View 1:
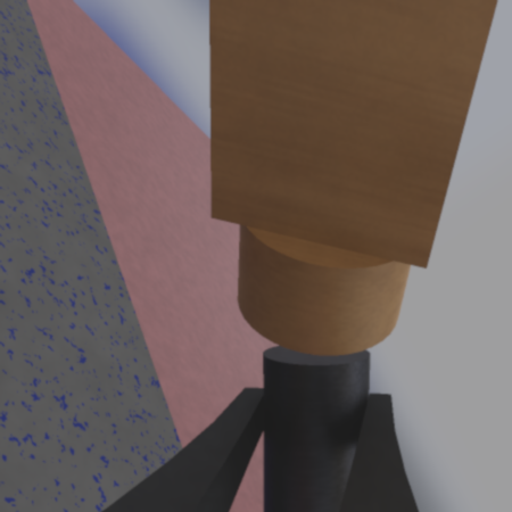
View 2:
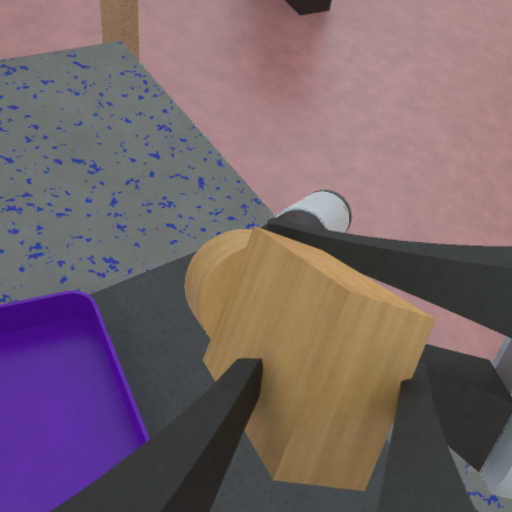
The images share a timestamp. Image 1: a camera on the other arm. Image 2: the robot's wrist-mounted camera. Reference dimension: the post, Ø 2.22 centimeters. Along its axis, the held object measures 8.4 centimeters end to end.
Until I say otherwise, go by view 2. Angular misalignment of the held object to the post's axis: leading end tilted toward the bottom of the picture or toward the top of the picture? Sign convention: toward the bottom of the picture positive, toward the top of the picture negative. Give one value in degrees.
-2.9

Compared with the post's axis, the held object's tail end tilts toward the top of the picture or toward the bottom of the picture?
down

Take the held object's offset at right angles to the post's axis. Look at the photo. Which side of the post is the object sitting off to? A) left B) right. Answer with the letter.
B

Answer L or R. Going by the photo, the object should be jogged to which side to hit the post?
L

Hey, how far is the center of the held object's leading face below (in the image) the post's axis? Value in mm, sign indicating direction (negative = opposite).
-0.3

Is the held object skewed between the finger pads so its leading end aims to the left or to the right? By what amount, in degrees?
31.4° left

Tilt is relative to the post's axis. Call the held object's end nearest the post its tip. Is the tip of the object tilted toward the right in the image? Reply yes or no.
no

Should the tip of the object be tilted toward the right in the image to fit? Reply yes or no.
yes
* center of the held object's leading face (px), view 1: (320,301)
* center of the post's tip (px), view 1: (317,353)
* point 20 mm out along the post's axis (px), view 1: (318,258)
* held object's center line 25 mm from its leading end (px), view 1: (334,196)
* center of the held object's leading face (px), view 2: (243,283)
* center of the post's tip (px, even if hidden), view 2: (252,275)
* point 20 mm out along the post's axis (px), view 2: (231,292)
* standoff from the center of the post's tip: 11.0 mm
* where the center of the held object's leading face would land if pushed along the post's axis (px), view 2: (254,274)
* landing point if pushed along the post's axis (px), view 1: (319,353)

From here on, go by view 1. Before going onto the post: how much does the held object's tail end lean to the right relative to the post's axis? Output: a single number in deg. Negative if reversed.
5.2

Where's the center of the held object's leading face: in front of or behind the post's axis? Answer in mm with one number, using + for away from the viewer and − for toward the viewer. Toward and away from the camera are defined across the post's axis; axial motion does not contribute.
-0.6
